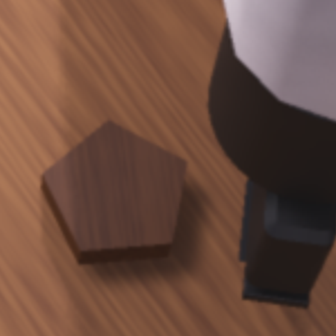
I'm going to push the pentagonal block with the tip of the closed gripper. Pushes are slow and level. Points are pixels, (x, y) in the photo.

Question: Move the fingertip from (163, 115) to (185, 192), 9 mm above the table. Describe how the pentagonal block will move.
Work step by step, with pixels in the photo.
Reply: In the photo, it goes mostly down.
The center of mass is at (116, 196).
The push's line passes right of the center of mass.
Pushing down, right of the center of mass, turns it clockwise.
Answer: It slides, and turns clockwise by about 35° (seen from above).
